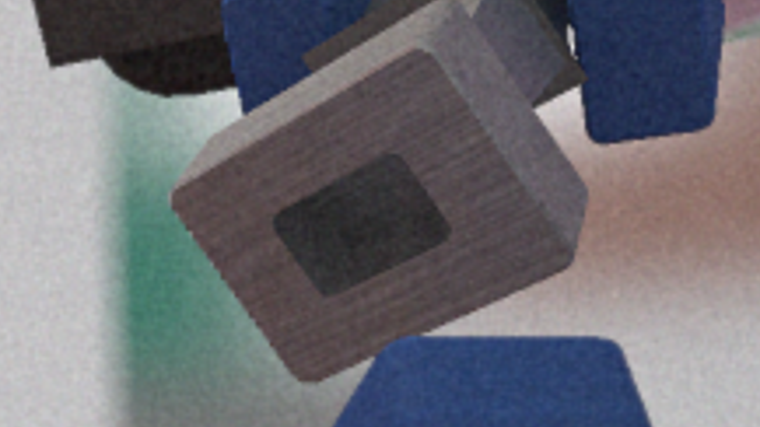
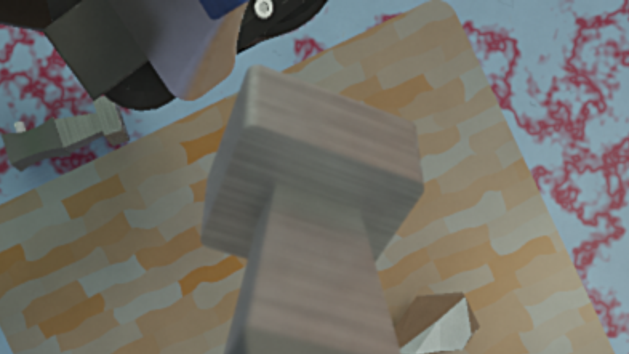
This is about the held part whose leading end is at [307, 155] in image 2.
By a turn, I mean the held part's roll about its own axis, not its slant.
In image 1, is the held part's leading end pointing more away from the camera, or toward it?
Toward
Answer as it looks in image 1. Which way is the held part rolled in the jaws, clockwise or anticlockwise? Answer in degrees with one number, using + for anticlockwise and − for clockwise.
22
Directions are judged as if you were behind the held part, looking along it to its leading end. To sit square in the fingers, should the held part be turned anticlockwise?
Yes
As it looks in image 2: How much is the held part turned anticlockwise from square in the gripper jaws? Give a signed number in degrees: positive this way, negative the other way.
-22
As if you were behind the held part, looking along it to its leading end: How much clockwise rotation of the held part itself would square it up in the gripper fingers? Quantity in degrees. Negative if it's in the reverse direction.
-22
